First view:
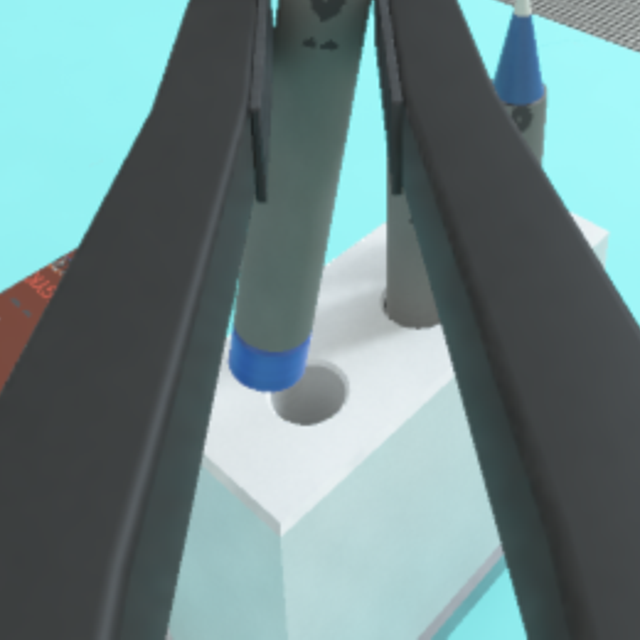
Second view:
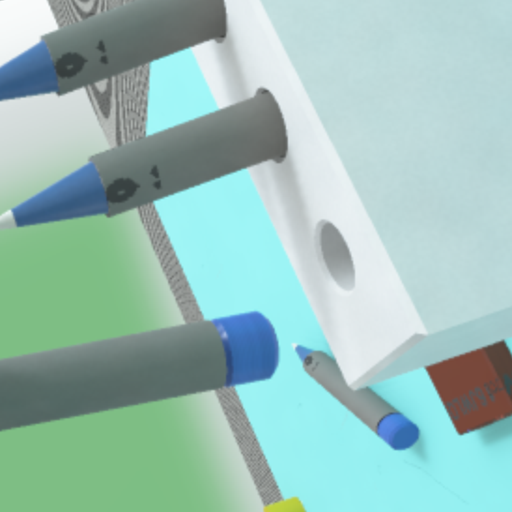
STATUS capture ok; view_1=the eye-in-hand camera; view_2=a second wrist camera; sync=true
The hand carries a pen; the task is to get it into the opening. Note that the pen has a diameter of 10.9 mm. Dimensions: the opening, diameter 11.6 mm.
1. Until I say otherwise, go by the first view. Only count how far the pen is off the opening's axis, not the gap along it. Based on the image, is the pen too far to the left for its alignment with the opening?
Yes
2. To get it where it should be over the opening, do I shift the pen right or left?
right
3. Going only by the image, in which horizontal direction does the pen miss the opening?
Leftward
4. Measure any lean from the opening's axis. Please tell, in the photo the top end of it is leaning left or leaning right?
right
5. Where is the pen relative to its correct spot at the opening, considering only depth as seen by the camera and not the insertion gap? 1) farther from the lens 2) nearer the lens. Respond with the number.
2
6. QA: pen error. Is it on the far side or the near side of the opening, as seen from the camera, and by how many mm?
Near side, 9.3 mm
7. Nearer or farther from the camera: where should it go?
farther
